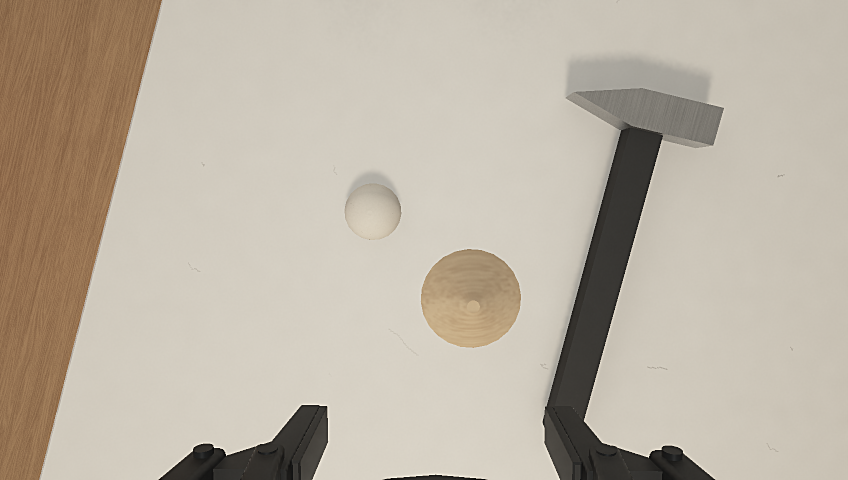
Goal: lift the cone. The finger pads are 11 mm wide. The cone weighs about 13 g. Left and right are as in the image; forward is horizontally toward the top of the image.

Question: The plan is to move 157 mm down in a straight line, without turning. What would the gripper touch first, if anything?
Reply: The cone
